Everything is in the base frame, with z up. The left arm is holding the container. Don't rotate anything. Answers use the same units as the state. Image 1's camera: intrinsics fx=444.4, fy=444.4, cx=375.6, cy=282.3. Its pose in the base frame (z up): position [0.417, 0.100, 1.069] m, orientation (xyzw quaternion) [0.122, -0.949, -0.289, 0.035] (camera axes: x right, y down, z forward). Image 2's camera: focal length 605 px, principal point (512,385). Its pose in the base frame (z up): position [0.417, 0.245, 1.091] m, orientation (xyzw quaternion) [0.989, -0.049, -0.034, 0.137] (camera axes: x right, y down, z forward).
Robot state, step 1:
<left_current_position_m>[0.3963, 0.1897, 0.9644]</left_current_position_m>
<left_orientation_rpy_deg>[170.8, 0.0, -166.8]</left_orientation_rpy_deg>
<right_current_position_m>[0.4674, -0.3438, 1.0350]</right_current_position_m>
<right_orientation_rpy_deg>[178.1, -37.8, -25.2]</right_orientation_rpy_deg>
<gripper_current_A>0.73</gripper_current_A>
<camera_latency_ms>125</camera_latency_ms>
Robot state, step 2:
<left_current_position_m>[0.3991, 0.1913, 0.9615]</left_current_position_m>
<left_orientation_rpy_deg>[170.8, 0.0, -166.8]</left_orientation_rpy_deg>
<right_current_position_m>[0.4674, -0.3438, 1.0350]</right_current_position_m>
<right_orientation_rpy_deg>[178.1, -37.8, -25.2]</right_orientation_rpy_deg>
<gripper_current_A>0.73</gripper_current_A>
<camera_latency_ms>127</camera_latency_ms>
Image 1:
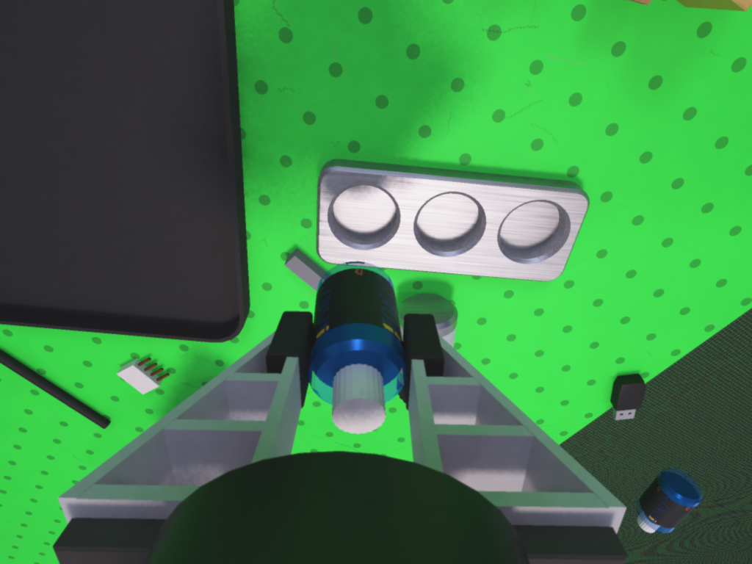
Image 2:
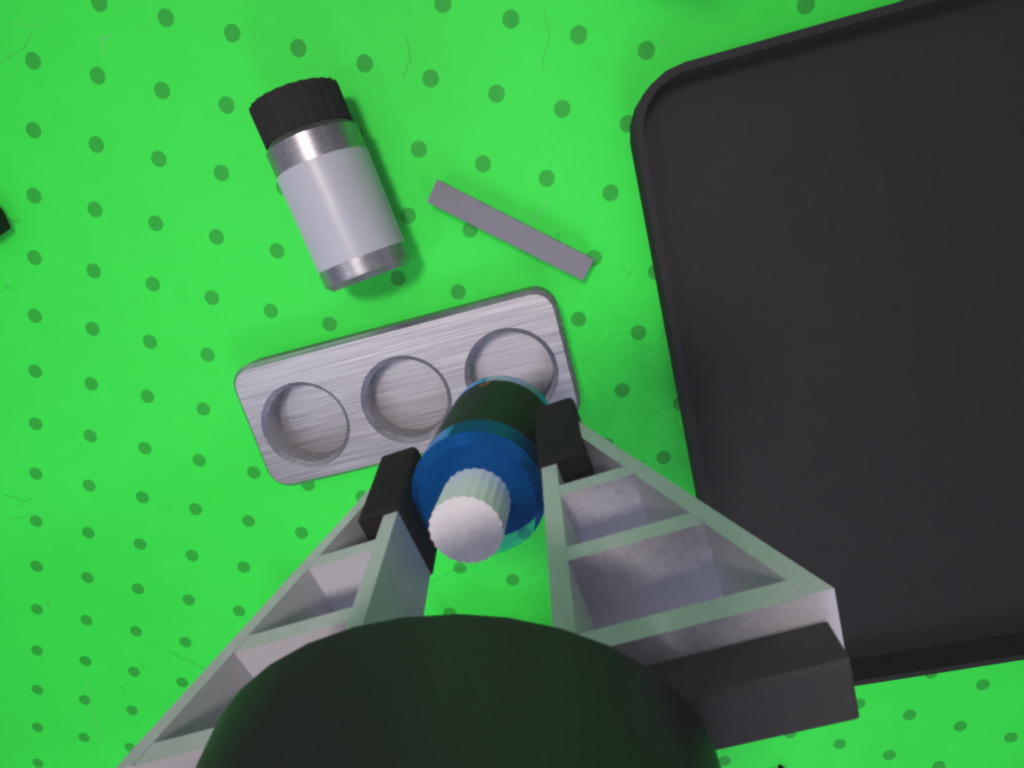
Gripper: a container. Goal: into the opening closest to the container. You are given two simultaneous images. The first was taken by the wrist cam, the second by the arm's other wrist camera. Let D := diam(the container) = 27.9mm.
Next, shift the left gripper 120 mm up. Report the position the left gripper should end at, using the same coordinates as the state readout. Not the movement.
[0.3991, 0.1913, 1.0815]

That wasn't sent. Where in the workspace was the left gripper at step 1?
[0.3963, 0.1897, 0.9644]
